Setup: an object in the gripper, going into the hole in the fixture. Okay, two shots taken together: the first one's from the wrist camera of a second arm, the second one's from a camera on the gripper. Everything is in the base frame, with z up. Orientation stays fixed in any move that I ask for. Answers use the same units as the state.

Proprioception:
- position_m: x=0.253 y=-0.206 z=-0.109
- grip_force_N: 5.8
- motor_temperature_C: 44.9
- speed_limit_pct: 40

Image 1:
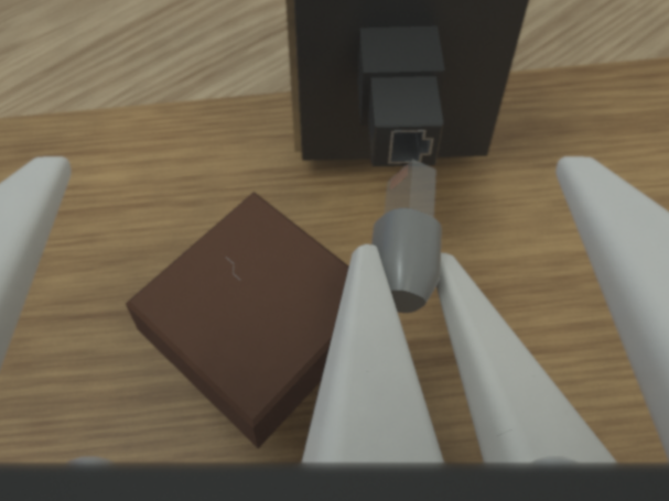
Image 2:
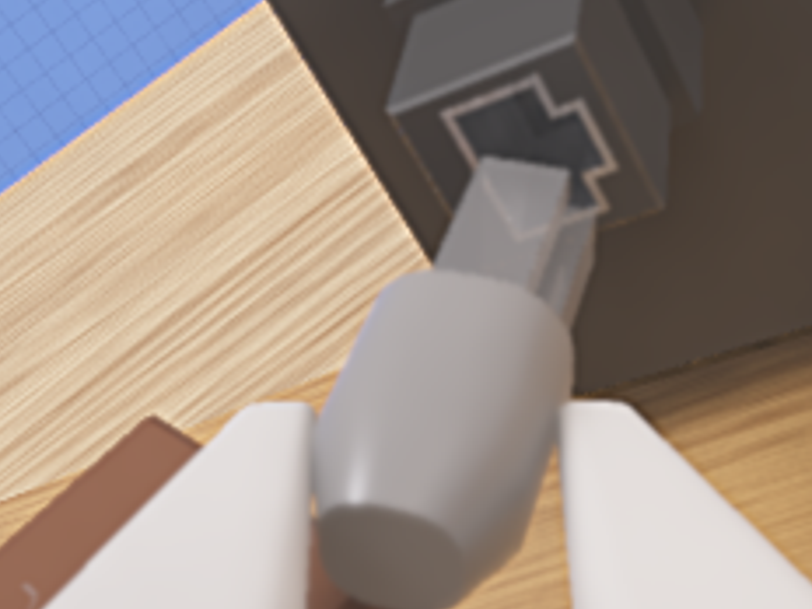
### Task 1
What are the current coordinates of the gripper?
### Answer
x=0.253 y=-0.206 z=-0.109
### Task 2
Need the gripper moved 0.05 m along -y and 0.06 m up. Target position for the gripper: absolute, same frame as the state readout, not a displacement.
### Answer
x=0.253 y=-0.256 z=-0.049
